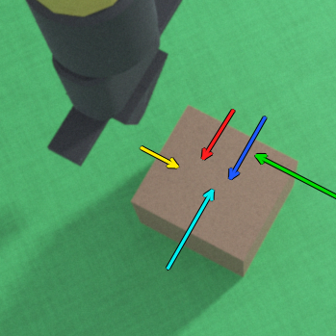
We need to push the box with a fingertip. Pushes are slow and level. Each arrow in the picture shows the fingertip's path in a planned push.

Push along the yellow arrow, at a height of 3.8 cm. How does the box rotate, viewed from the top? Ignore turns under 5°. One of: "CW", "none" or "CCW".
none
